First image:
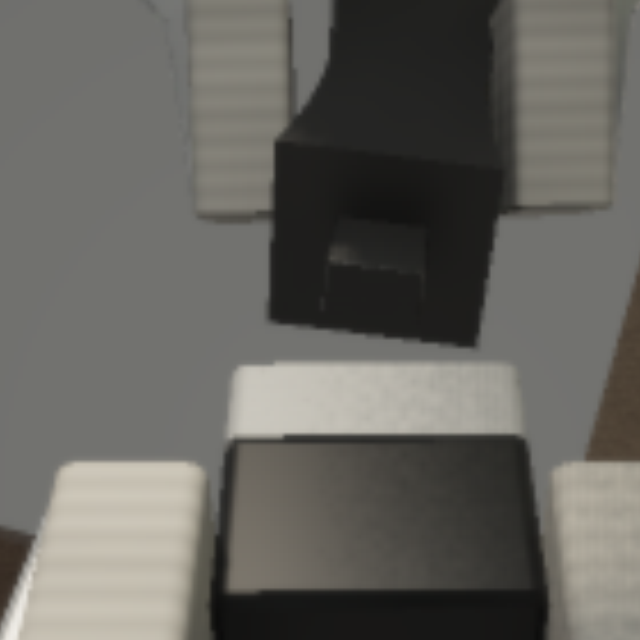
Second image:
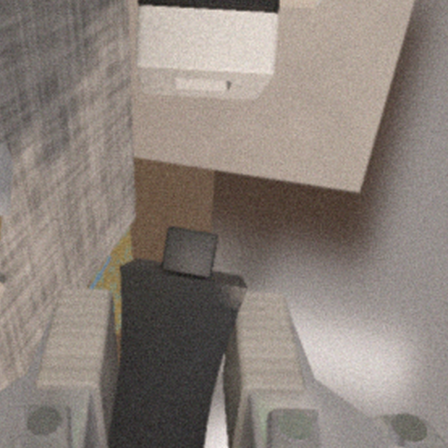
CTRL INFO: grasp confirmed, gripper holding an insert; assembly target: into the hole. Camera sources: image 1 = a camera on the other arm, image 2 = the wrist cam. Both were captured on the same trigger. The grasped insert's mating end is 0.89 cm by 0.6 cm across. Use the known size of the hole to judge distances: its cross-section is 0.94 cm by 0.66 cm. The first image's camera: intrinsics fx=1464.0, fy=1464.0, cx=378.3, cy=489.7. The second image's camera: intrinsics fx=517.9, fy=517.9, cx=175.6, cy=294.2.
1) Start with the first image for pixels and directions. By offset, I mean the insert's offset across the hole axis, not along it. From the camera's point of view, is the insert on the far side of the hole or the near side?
The far side
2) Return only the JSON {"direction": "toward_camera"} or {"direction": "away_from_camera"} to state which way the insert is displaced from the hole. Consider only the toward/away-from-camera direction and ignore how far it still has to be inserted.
{"direction": "away_from_camera"}
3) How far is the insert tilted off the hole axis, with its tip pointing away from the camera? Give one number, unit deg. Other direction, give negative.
0
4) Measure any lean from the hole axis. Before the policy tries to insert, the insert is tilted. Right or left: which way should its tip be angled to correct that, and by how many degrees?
Right, 6 degrees
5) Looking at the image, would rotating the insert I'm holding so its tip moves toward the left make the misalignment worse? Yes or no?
Yes
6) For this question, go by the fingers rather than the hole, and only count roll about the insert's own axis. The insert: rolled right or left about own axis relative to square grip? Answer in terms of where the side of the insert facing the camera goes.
Right
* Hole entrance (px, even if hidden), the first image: (375, 455)
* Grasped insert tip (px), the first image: (372, 294)
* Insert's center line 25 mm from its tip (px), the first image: (397, 156)
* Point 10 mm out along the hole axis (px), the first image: (374, 375)
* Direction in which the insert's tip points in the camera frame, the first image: [-0.10, 0.67, -0.74]
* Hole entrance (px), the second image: (202, 84)
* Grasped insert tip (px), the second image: (193, 230)
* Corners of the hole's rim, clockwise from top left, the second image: (173, 78), (232, 81), (228, 91), (173, 88)
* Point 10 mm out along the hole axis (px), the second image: (198, 146)
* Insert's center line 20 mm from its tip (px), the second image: (175, 339)
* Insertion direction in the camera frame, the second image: [0.05, -0.99, -0.15]
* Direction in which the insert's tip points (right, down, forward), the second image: [0.16, -0.98, -0.15]
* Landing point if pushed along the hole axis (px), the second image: (202, 87)
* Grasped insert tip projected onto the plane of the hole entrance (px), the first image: (374, 471)
